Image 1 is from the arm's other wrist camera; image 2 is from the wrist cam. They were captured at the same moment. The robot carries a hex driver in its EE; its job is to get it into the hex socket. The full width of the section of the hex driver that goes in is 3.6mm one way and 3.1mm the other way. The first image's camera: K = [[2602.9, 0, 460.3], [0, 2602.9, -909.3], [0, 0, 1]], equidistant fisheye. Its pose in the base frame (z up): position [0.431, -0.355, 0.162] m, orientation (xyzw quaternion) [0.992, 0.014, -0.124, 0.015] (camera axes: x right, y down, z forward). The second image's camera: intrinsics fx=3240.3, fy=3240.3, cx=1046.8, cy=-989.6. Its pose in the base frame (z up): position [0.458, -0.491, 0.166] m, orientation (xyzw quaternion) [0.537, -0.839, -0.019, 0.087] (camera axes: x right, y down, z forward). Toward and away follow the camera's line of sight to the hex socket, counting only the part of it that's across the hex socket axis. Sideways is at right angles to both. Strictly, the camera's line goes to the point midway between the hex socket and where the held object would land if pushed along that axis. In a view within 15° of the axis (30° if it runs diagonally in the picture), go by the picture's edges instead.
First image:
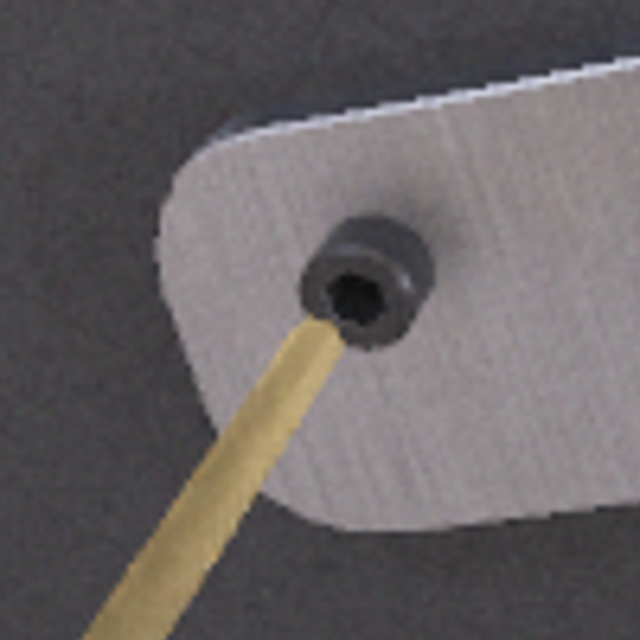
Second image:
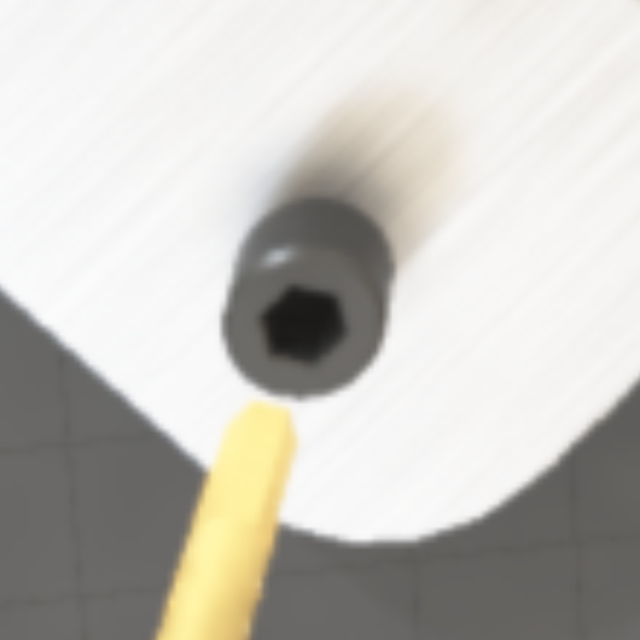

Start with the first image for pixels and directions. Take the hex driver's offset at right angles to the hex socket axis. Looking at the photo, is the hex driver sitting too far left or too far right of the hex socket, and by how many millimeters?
Too far left, 1 mm
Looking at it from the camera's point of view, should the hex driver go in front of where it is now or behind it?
behind
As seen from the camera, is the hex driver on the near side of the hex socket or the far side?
near
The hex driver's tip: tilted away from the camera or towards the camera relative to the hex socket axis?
away
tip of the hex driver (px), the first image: (318, 339)
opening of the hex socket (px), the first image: (355, 301)
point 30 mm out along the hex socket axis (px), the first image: (204, 530)
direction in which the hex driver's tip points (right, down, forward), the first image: [0.22, 0.01, 0.98]
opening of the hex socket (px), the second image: (303, 327)
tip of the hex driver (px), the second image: (263, 430)
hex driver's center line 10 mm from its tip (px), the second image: (226, 554)
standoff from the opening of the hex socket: 8 mm
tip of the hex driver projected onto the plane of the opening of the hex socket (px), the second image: (281, 340)
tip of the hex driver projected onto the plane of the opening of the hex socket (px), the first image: (354, 284)
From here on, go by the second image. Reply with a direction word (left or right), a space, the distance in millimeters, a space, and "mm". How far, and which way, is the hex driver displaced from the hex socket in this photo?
left 1 mm
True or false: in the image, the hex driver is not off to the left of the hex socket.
False
